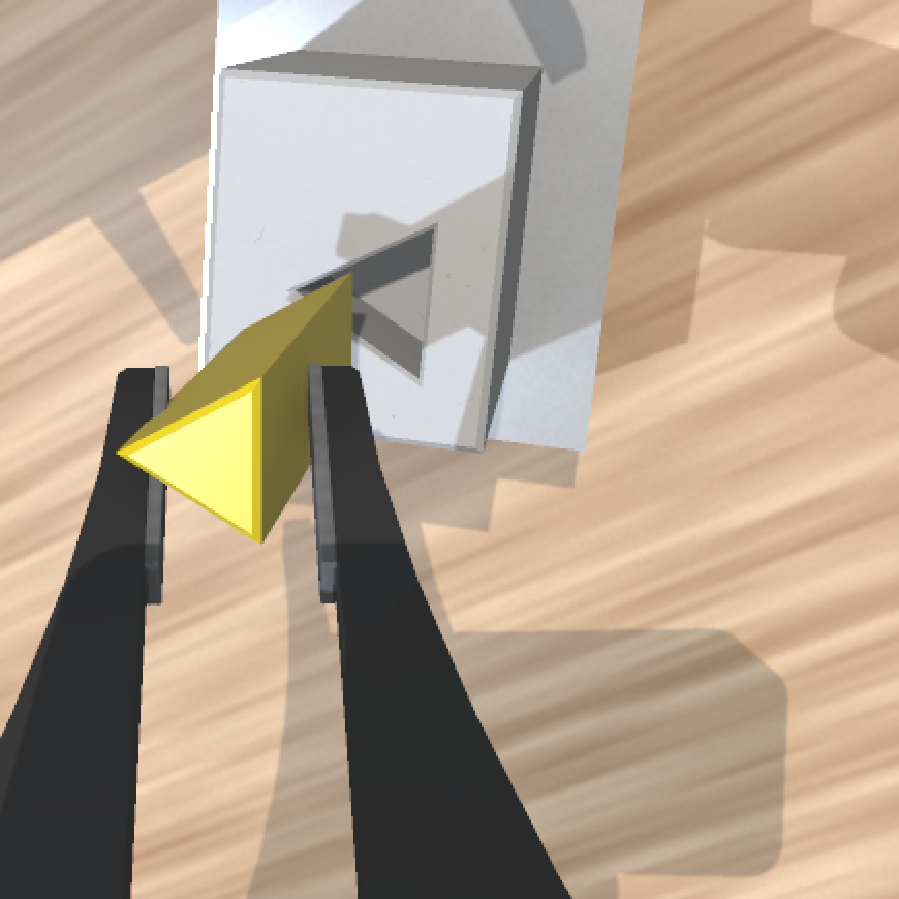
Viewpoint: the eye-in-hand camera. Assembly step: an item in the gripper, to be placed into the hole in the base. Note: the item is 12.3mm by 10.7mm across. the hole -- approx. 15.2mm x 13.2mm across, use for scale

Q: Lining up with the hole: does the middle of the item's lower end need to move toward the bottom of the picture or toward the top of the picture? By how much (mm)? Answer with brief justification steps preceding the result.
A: Tip at [315, 332], hole at [381, 300]
Gap along the axis ≈ 7.1 mm
Pushed straight in, it lands at [328, 316]
Its miss has a component of 18.6 px toward the bottom of the picture
Scale that way ≈ 9.86 px/mm
Offset = 18.6 / 9.86 = 1.9 mm
=> up, 1.9 mm
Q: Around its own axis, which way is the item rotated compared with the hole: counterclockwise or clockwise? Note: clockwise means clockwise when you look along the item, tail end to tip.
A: counterclockwise
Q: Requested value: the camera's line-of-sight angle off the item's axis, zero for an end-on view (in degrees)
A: 17°
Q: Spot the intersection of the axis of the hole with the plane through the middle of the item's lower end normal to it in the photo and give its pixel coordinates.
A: [370, 316]
